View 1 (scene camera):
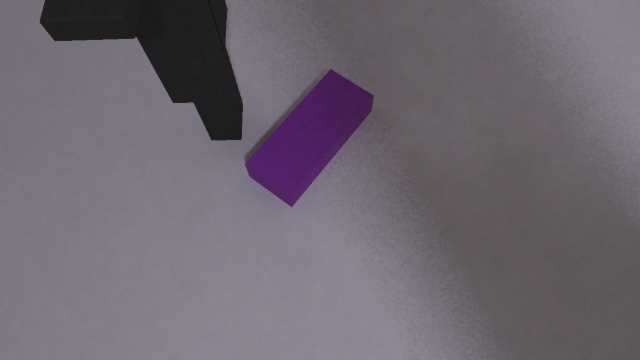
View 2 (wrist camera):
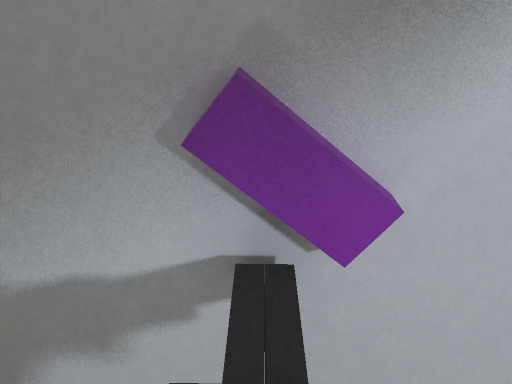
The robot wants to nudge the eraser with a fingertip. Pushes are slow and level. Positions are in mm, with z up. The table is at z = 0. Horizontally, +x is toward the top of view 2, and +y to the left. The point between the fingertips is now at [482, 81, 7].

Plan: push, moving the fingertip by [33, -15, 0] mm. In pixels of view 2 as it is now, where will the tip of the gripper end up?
[316, 189]

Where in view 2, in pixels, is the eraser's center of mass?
[294, 171]

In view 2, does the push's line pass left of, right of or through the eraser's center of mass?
Right of it

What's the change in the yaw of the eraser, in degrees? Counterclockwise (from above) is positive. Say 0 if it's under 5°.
33
